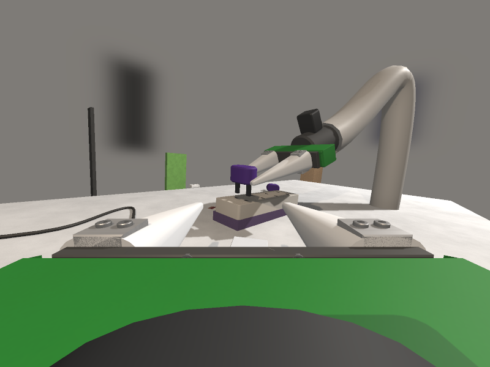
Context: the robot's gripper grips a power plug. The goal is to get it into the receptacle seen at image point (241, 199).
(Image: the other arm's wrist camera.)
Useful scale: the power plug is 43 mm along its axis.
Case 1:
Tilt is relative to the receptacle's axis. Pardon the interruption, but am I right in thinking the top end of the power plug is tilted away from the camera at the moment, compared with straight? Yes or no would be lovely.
No
